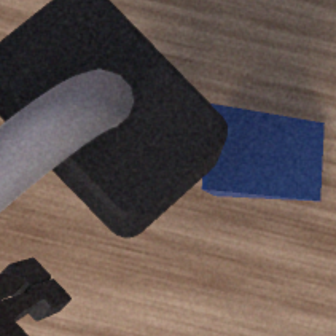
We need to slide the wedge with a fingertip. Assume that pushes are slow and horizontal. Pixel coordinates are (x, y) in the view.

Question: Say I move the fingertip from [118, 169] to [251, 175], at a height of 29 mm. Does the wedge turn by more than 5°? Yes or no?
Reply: Yes
